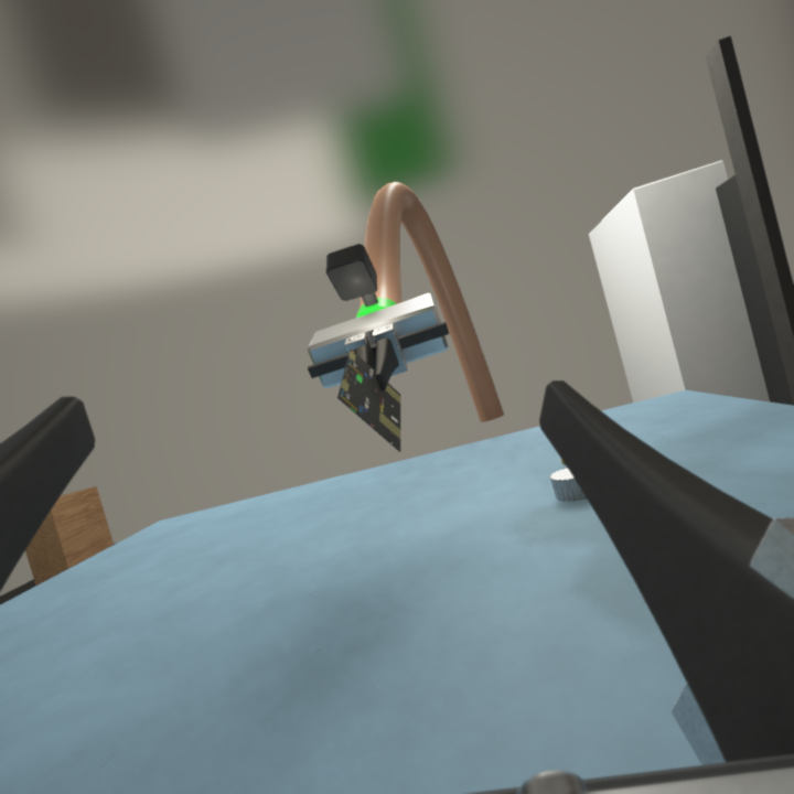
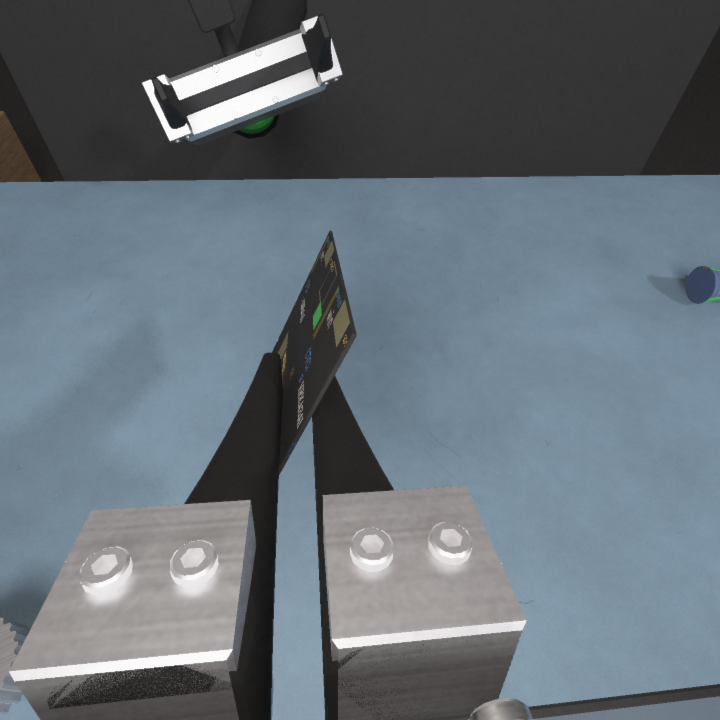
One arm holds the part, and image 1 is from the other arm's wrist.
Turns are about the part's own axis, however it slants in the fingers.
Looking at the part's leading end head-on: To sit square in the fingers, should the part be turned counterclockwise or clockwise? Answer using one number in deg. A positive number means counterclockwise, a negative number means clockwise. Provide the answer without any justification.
-26.2
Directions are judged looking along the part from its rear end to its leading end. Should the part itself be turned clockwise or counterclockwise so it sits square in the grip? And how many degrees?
26.2° counterclockwise
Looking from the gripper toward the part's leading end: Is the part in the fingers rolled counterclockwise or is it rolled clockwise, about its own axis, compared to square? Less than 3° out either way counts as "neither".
Clockwise
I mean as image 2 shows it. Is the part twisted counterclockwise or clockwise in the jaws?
Clockwise
